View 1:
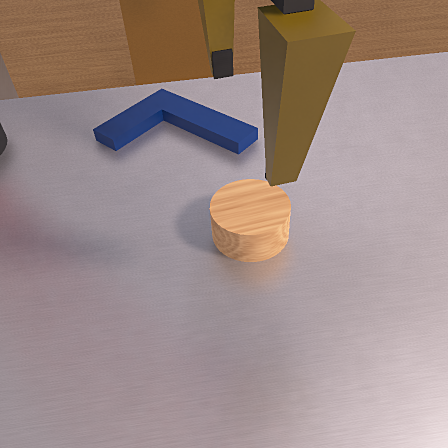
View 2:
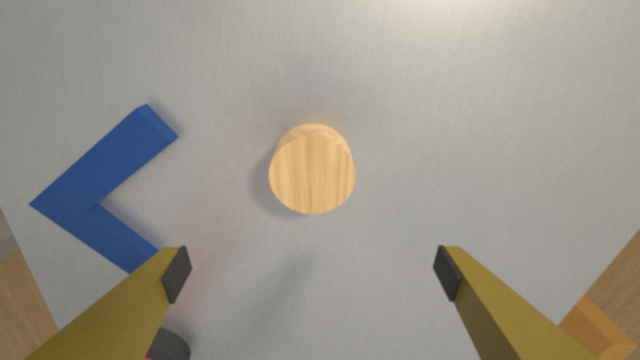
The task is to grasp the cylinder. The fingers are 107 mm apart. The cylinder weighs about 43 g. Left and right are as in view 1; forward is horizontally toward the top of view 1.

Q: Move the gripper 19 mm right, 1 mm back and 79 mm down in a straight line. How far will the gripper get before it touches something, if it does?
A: All the way
